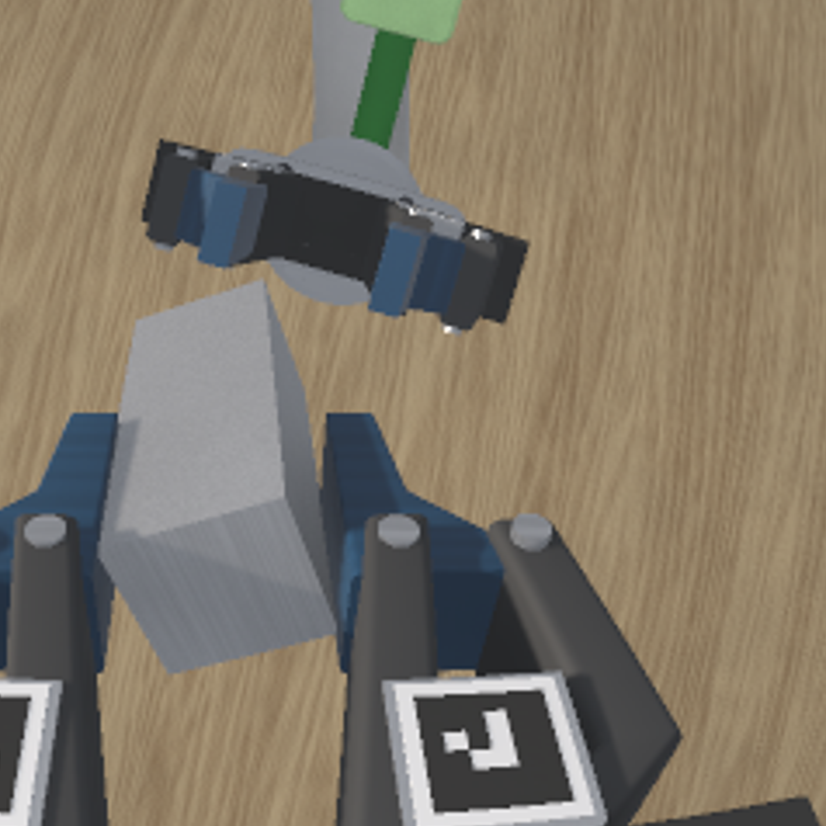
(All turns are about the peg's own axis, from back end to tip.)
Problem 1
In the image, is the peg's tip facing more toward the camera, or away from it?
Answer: Away
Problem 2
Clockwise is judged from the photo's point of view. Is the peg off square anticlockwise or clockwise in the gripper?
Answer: Anticlockwise
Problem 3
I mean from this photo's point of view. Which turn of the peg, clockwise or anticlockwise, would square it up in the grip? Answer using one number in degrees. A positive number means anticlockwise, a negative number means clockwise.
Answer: -20
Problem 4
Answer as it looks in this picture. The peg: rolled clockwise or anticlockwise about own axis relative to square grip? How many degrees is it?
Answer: 20° anticlockwise
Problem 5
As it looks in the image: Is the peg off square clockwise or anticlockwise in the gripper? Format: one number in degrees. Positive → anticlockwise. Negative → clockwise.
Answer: +20
